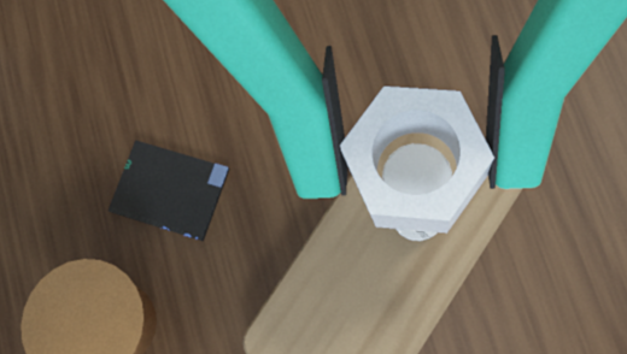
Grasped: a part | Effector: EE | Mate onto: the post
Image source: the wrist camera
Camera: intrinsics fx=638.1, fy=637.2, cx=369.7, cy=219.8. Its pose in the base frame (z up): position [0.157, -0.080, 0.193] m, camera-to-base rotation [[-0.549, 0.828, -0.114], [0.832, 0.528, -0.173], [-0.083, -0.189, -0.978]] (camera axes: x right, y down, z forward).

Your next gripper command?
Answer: It's lined up and straight, so slide it straight on.
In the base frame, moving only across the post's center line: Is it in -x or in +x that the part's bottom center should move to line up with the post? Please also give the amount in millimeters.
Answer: 0.3 mm -x
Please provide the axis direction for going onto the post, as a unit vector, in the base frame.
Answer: [0.00, 0.00, -1.00]
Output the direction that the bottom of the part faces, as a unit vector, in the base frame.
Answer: [0.00, 0.00, -1.00]
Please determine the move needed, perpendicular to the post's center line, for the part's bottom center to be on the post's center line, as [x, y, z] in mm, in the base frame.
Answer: [-0.3, -0.3, 0.0]
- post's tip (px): [416, 176]
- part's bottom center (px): [416, 170]
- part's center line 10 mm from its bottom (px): [416, 157]
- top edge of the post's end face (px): [416, 145]
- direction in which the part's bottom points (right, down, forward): [0.08, 0.19, 0.98]
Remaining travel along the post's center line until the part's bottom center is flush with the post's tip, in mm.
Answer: Hard to tell when looking along the axis: probably 0 to 15 mm. A look from the side would help.
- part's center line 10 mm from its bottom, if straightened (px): [416, 157]
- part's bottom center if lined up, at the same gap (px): [416, 168]
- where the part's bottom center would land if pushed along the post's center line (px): [417, 178]
